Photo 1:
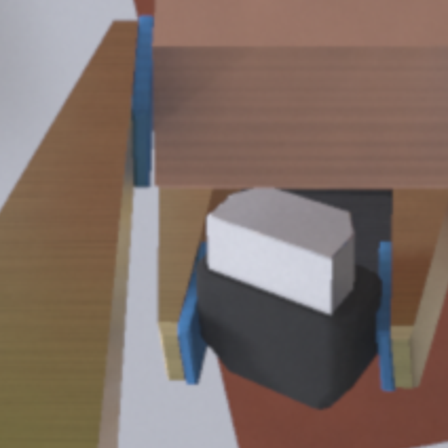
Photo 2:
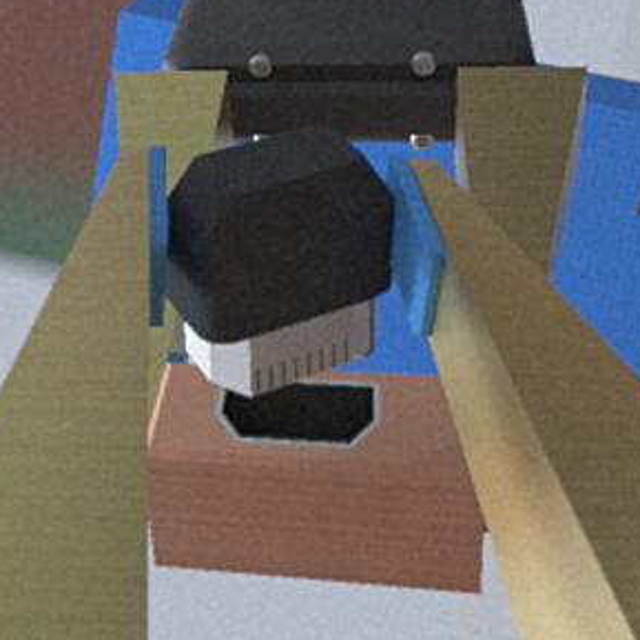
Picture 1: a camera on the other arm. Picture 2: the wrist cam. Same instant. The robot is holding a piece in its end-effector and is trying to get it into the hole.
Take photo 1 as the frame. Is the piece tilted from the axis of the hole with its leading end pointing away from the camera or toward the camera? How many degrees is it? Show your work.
Leading end at (287, 216)
20 mm back along its center line: (287, 329)
If it were straight, that would be at (283, 330)
The difference has a component of 1.2 px away from the camera
At about 4.32 px/mm, that's 1.2 / 4.32 = 0.3 mm
Its tail end leans asin(0.3 / 20) = 1° that way, so its leading end points toward the camera
=> Toward, 1 deg
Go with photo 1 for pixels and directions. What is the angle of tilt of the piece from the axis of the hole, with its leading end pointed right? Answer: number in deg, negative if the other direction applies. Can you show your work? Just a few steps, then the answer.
Leading end at (287, 216)
20 mm back along its center line: (287, 329)
If it were straight, that would be at (283, 330)
The difference has a component of 4.7 px right
At about 6.74 px/mm, that's 4.7 / 6.74 = 0.7 mm
Its tail end leans asin(0.7 / 20) = 2° that way, so its leading end points left
=> -2
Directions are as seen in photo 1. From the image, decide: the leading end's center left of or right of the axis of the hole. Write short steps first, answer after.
Leading end at (287, 216), hole at (303, 152)
Gap along the axis ≈ 14.3 mm
Pushed straight in, it lands at (290, 128)
Its miss has a component of 14.3 px left
Scale that way ≈ 7.45 px/mm
Offset = 14.3 / 7.45 = 1.9 mm
=> Left
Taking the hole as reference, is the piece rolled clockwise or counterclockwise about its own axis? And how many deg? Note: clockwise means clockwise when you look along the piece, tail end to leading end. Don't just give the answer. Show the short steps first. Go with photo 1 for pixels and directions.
Across its leading end, its midline runs from (228, 197) to (350, 237)
Matched to the hole, that would run from (217, 218) to (357, 214)
So it's rolled about 34° counterclockwise
=> Counterclockwise, 34 deg
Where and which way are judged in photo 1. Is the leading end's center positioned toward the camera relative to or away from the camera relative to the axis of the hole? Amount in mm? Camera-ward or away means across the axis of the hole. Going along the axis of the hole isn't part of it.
Away, 6.4 mm
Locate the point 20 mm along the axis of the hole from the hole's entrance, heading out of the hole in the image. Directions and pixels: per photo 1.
(298, 277)
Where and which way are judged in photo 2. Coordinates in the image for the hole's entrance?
(296, 410)
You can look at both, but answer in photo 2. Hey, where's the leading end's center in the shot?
(278, 353)
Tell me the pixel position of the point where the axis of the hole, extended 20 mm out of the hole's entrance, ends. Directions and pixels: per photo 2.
(290, 285)
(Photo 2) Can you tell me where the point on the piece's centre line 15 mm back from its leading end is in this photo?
(277, 251)
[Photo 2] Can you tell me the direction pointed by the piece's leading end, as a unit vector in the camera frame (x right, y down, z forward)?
[0.07, 0.90, 0.44]
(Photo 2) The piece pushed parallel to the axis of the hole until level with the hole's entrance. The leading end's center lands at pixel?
(284, 444)
